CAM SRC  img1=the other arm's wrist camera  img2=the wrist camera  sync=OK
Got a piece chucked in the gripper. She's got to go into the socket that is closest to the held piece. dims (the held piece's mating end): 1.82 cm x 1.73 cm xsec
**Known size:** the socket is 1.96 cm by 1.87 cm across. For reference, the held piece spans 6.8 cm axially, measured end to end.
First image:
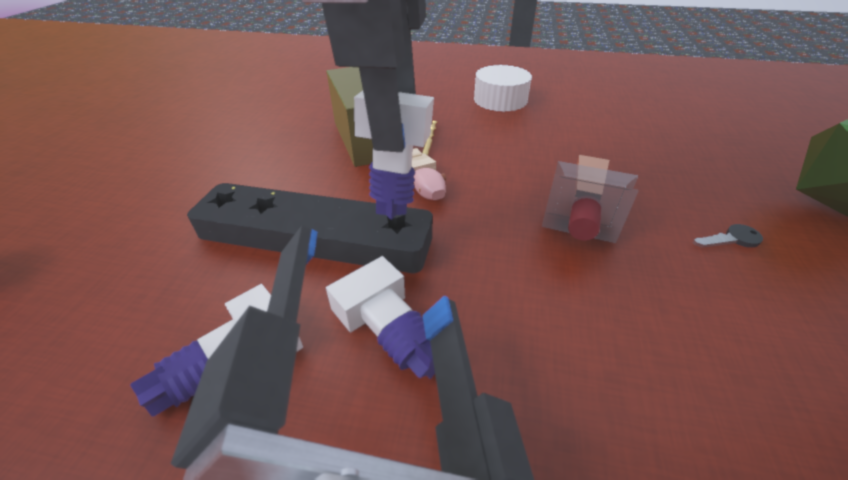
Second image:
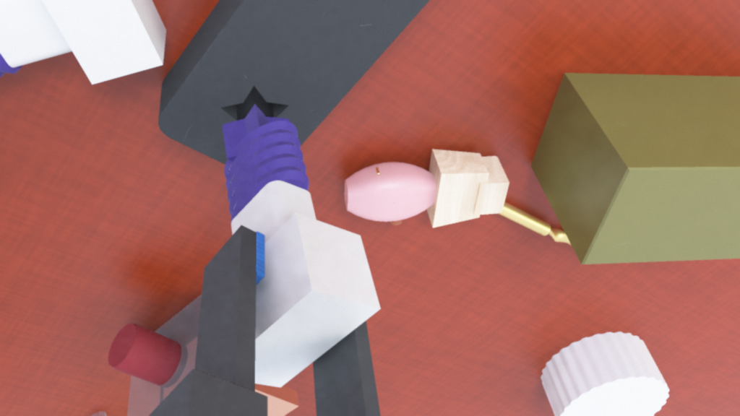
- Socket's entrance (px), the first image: x=396, y=223
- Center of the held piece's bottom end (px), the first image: x=390, y=211
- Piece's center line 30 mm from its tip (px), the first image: x=392, y=166
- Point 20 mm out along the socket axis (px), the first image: x=394, y=197
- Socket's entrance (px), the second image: x=255, y=115
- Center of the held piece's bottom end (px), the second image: x=255, y=128
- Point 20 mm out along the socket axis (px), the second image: x=258, y=158
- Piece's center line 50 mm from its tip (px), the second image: x=282, y=275
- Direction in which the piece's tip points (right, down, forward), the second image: [-0.22, -0.76, 0.61]
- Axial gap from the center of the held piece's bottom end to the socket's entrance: 10.7 mm
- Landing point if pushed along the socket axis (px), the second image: x=254, y=106
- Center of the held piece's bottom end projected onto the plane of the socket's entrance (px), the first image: x=392, y=225
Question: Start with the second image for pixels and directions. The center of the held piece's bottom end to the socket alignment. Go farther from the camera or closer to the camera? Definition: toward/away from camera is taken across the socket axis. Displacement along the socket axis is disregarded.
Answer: Farther
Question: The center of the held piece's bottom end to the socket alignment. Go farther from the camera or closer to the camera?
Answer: Farther
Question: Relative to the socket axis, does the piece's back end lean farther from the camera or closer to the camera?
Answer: Farther
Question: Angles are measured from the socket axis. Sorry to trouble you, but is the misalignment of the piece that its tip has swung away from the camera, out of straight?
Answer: No
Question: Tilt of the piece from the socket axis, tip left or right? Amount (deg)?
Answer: Left, 4°
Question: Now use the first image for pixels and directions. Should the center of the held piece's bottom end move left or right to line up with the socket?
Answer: Right
